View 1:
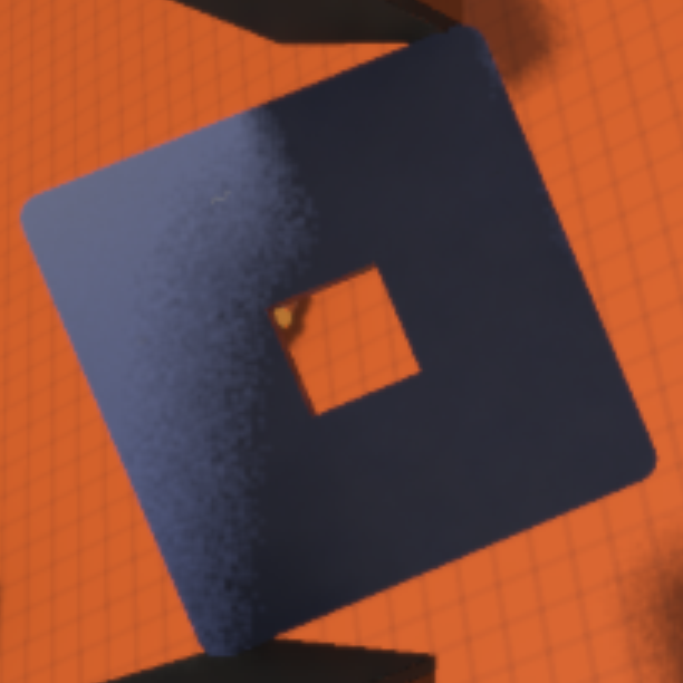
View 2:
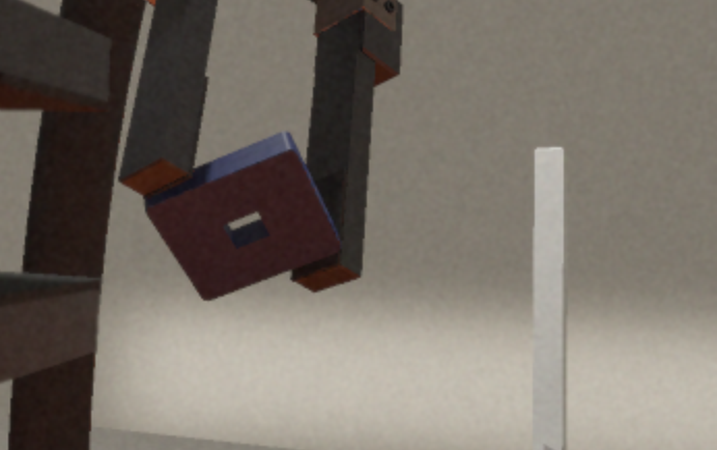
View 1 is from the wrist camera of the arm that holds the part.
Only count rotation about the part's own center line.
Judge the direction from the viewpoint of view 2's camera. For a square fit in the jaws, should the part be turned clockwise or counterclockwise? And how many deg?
counterclockwise, 25°
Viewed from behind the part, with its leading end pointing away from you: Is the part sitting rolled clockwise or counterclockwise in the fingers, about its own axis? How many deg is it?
counterclockwise, 25°
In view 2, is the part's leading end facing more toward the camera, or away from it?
toward
